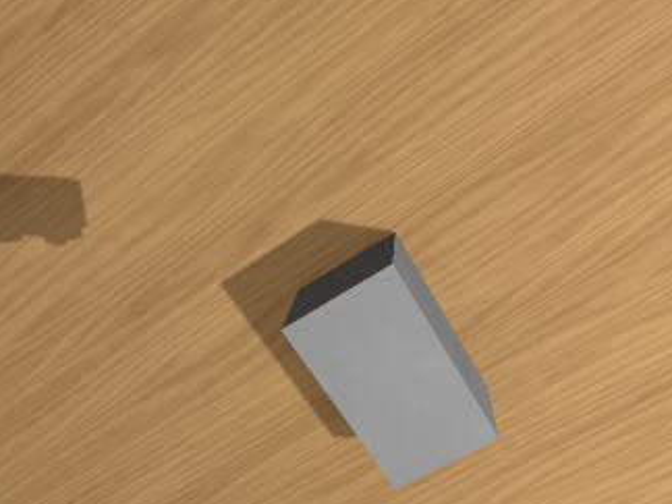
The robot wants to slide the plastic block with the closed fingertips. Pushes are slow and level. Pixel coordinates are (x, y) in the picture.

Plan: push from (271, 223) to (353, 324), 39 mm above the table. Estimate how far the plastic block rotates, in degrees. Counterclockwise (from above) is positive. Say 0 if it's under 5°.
0
